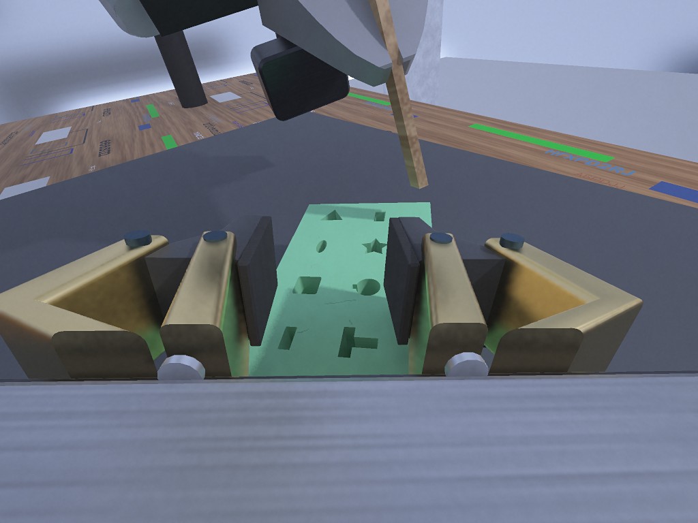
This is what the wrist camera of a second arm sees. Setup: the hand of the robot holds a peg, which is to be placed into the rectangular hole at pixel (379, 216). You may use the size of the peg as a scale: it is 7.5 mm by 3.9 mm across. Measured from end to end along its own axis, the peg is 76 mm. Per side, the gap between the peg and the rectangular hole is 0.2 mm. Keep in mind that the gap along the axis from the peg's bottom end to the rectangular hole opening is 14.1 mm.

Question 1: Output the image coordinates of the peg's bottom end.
(419, 185)

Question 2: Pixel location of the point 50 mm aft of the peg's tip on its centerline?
(385, 39)

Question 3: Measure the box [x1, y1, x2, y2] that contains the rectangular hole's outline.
[373, 211, 385, 221]

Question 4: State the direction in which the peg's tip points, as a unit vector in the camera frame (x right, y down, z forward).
[0.31, 0.84, 0.44]

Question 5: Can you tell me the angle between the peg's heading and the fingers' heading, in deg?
28.8°

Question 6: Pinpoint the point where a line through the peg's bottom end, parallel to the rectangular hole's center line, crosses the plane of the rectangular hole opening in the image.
(418, 216)

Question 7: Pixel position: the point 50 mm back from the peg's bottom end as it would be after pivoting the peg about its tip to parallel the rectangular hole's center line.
(424, 29)

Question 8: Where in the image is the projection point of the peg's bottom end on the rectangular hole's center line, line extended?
(377, 185)

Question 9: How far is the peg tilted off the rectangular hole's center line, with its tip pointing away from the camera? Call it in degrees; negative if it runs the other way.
-9.3

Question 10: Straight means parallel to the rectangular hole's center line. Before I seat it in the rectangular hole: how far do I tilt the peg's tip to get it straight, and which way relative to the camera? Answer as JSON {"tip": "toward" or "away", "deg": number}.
{"tip": "away", "deg": 9.3}

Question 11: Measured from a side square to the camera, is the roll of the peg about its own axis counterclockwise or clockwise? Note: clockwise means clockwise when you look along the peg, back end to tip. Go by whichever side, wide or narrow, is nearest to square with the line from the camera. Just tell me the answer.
Counterclockwise

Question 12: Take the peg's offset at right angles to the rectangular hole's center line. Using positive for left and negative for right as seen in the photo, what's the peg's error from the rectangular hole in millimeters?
-16.3 mm

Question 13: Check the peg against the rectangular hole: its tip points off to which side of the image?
Right

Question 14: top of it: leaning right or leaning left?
left

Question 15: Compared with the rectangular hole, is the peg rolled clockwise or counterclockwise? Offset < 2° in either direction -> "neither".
Counterclockwise

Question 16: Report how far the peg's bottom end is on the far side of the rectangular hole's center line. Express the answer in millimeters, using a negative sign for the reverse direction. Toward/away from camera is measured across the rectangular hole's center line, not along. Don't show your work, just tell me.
-1.4
